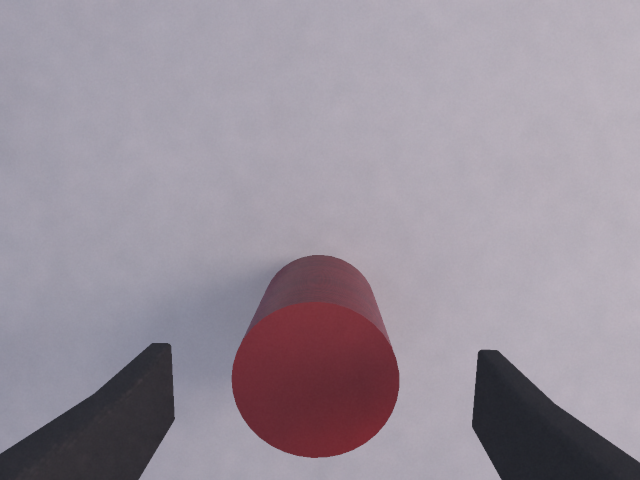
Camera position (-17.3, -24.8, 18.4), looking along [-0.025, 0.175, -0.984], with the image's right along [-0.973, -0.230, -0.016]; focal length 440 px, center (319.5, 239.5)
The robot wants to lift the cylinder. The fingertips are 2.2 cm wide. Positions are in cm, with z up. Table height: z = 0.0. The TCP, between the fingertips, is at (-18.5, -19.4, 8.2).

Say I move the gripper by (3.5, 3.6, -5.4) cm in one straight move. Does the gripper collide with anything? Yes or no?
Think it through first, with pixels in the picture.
Path of the gripper's tip: (323, 386) to (213, 380)
Height above the table: 8.2 cm to 2.8 cm
After 2.8 cm, a finger hits the cylinder at (396, 381).
Answer: Yes
